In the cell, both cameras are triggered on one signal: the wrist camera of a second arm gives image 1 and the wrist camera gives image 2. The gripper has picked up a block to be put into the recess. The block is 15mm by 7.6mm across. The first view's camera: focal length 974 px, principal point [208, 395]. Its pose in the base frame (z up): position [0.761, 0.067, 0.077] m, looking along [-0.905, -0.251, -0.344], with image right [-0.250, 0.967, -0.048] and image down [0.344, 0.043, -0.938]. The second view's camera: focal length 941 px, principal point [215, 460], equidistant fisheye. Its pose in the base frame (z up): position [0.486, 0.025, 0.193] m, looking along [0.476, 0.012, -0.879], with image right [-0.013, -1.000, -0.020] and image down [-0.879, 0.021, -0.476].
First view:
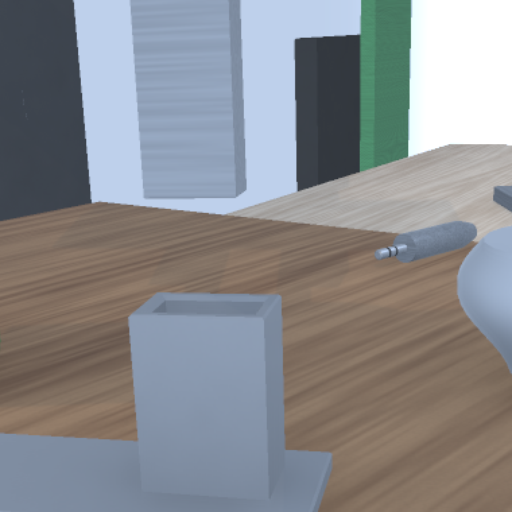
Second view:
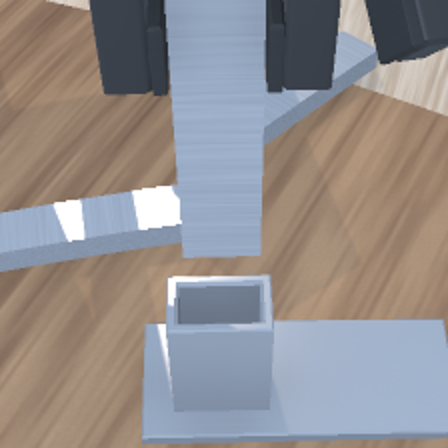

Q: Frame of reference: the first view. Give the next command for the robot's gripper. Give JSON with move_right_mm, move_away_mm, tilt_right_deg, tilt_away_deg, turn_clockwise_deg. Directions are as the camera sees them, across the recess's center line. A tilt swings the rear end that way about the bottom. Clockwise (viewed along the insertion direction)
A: {"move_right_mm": 0.9, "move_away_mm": 0.4, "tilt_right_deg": 0, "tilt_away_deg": 0, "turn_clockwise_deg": 0}

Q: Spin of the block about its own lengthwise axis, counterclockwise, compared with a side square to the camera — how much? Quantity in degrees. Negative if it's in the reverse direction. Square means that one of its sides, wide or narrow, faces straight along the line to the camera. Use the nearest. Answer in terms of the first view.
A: -16

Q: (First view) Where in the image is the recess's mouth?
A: [206, 304]

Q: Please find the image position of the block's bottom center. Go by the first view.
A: [195, 194]

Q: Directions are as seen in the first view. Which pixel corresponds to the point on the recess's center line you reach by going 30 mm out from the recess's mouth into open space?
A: [197, 117]

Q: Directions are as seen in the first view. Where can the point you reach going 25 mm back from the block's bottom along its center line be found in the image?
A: [187, 27]

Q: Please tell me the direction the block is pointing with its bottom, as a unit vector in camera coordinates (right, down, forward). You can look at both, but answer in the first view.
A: [0.05, 0.94, 0.35]

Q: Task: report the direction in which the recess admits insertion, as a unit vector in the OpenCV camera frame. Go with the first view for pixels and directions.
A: [0.05, 0.94, 0.34]

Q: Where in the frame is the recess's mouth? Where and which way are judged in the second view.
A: [219, 302]

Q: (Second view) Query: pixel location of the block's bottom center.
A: [221, 242]

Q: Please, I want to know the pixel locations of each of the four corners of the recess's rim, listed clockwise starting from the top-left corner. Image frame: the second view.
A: [178, 284], [259, 283], [261, 320], [177, 322]

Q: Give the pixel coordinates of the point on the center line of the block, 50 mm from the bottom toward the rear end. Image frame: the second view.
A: [216, 36]

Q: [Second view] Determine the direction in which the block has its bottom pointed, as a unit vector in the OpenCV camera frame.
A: [0.02, 0.48, 0.88]

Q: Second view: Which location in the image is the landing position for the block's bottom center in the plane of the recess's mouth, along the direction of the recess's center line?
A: [222, 299]

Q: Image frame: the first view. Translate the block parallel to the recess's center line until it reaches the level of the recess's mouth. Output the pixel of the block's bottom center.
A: [201, 305]
